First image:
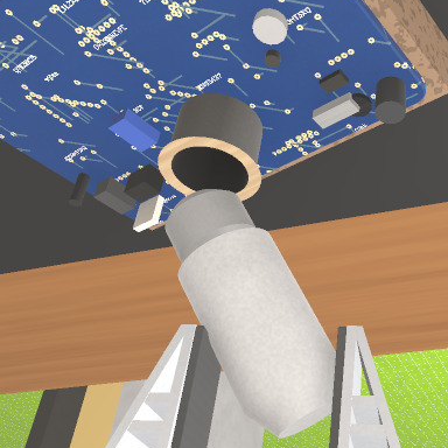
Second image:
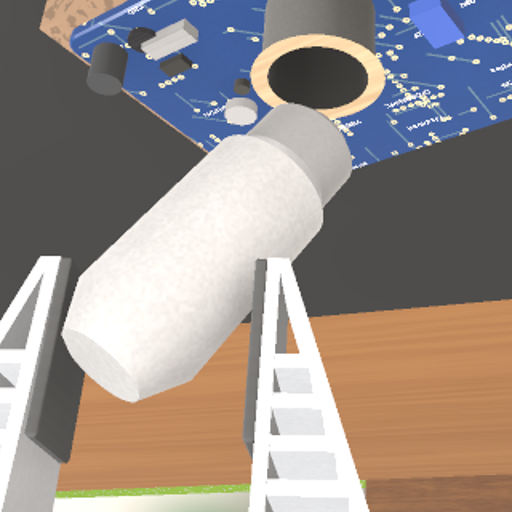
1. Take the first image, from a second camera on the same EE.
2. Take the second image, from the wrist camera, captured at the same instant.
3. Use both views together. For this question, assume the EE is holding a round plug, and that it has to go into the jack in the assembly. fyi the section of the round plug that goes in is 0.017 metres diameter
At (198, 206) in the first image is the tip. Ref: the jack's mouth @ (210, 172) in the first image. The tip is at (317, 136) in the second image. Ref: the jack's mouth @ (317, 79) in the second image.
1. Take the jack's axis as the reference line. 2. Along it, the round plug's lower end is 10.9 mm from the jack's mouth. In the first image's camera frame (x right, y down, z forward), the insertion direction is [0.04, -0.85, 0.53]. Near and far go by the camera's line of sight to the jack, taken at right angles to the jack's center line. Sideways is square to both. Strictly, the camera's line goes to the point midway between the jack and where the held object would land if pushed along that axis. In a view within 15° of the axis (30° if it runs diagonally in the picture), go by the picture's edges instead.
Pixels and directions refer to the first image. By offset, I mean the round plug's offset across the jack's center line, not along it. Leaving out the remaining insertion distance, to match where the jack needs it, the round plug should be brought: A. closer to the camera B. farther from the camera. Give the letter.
B
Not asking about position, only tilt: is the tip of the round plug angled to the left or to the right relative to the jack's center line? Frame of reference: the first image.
left
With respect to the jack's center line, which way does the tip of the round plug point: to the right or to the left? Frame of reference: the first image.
left
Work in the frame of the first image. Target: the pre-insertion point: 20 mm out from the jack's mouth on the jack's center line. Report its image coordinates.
(193, 245)
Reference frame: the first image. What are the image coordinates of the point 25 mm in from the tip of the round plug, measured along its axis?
(248, 301)
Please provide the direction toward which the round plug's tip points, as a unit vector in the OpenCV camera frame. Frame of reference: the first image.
[-0.50, -0.81, 0.32]
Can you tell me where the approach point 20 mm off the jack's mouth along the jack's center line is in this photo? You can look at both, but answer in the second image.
(314, 178)
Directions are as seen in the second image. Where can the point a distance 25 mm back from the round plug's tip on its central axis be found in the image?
(225, 233)
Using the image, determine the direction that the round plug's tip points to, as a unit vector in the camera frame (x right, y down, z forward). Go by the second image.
[0.56, -0.61, 0.56]
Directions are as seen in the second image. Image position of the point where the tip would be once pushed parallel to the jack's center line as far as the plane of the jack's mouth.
(318, 84)
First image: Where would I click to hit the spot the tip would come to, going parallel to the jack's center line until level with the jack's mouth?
(207, 168)
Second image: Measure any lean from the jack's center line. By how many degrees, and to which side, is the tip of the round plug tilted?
32° to the right
